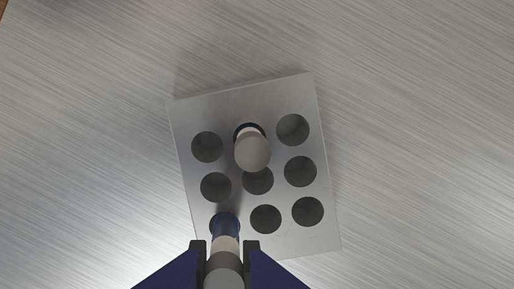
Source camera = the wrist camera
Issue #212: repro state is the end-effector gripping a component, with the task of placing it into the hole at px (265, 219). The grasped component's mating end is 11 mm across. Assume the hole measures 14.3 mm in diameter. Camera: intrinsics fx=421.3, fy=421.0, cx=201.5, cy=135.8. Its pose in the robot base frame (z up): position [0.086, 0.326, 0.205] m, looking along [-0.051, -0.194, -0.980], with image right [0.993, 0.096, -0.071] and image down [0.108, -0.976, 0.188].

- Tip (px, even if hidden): (226,222)
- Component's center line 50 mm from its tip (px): (223,282)
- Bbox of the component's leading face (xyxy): [215, 212, 237, 233]
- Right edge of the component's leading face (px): (237,221)
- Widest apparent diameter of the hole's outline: 32 px
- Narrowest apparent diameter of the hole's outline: 30 px
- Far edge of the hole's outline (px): (266,234)
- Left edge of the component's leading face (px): (215,223)
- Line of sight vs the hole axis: 22 deg
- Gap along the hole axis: 2.8 mm
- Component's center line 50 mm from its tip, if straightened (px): (223,282)
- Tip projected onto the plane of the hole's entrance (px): (226,220)
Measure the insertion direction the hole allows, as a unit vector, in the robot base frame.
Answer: [0.00, 0.00, -1.00]
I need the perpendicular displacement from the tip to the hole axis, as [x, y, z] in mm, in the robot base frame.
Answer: [17.4, 2.7, 0.0]
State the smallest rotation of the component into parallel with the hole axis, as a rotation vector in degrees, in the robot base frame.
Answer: [0, 0, 0]
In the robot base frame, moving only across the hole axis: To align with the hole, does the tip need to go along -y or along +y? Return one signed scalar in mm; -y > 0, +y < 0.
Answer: -2.7
